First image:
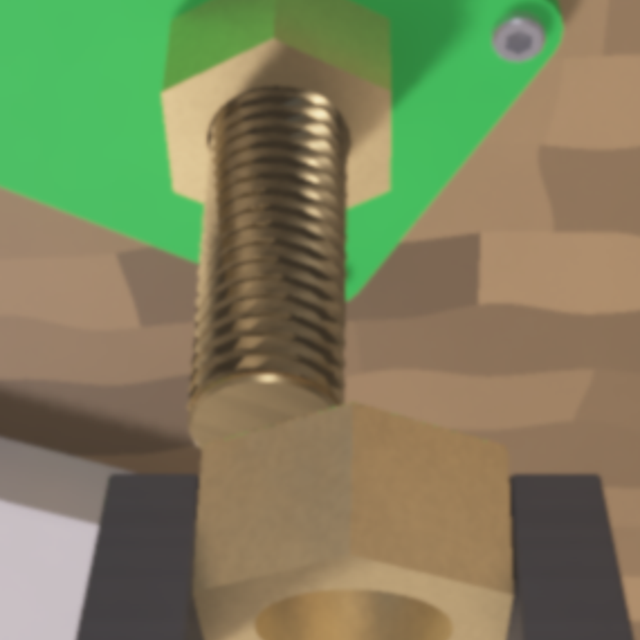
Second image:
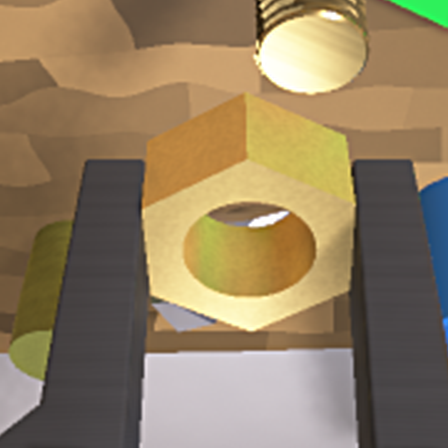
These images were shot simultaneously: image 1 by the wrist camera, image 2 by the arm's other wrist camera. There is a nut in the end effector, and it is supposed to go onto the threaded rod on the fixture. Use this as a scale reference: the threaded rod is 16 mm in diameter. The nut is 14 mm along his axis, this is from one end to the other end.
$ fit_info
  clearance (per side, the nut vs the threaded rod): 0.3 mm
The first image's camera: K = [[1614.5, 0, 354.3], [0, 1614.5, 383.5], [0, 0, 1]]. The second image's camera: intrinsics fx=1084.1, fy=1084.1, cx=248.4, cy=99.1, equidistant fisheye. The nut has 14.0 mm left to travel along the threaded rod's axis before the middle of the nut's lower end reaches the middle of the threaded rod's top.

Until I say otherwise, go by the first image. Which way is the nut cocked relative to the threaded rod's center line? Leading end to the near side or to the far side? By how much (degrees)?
near side, 10°

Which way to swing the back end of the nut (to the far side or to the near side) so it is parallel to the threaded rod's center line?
near side

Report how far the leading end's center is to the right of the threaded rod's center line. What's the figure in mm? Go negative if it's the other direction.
9

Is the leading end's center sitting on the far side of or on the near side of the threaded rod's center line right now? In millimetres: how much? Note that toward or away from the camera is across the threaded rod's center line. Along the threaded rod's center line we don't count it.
near side, 10 mm

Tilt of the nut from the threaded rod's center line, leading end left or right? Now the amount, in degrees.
right, 1°

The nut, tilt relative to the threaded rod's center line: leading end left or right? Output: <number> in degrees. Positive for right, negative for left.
1
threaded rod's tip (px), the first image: [265, 429]
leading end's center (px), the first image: [356, 483]
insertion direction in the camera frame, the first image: [0.00, -0.76, 0.65]
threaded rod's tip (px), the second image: [313, 55]
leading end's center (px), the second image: [247, 180]
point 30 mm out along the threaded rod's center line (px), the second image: [323, 233]
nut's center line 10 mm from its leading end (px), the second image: [249, 232]
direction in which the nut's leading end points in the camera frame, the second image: [-0.02, -0.59, 0.81]
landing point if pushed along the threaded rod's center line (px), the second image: [247, 104]
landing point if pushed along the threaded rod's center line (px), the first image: [356, 364]
